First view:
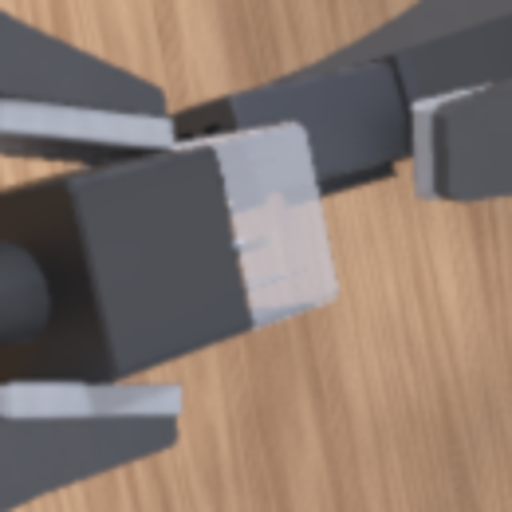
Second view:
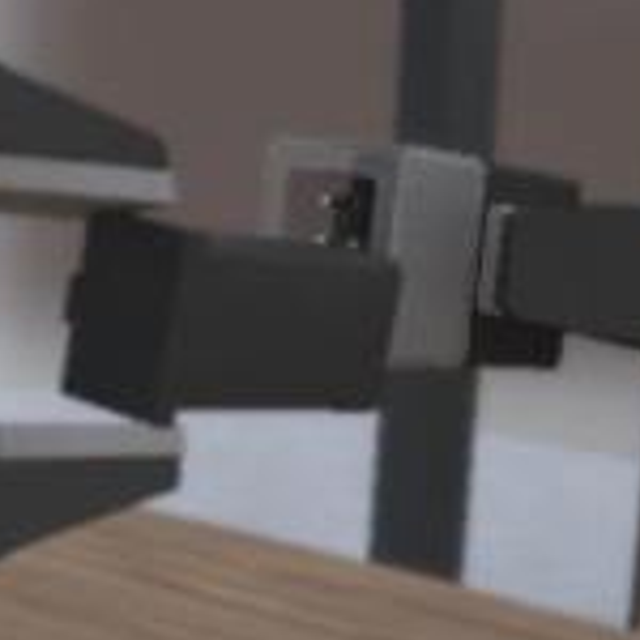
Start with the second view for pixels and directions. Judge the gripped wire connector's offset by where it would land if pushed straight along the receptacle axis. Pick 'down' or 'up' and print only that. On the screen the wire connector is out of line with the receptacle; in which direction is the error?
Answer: down

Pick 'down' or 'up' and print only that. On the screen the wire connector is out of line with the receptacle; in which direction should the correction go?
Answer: up

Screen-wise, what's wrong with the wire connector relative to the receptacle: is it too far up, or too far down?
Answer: It's too far down on the screen.

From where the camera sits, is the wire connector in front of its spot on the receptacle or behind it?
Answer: in front

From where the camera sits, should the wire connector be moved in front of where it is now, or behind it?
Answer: behind

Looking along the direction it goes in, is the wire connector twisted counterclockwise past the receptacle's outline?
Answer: No.

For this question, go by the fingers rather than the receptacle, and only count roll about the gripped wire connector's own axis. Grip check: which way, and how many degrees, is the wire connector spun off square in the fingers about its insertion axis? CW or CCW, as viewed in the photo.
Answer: CW 17.3°

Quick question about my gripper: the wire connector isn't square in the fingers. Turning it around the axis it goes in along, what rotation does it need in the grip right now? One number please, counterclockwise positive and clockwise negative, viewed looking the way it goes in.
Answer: 17.3°

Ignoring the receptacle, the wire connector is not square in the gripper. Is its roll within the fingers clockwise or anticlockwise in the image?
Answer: Clockwise
